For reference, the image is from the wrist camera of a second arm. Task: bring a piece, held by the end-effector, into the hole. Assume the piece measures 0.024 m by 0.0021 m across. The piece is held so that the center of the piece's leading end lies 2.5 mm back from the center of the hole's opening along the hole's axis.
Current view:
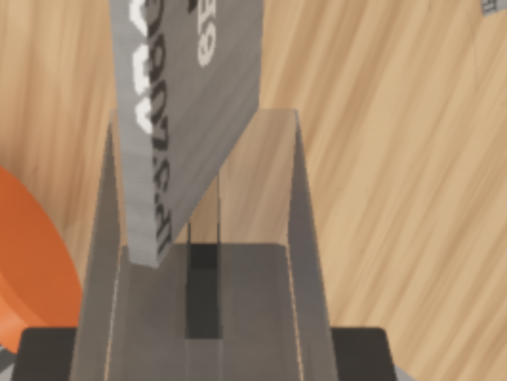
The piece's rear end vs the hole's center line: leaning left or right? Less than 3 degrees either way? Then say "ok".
ok

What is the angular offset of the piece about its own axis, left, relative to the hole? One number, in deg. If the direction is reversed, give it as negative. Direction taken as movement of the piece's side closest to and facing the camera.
19

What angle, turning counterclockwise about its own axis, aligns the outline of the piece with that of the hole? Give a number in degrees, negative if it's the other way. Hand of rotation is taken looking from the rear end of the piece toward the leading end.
19

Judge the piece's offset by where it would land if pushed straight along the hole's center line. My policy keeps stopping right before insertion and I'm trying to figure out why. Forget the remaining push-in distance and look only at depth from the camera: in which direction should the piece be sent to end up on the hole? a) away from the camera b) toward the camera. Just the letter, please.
b

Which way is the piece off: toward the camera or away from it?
Away from the camera, 2.9 mm.

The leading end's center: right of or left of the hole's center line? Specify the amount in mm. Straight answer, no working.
0.2 mm left

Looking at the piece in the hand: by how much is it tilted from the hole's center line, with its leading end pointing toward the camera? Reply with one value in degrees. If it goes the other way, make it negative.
0

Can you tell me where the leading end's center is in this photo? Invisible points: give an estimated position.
(201, 178)

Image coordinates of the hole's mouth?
(203, 228)

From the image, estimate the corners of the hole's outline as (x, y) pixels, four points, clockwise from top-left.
(189, 147), (218, 147), (222, 332), (184, 332)

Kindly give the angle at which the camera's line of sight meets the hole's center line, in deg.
56

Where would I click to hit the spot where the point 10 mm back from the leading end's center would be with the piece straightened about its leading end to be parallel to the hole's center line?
(201, 45)

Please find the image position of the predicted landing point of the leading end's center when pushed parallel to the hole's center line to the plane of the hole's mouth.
(201, 207)
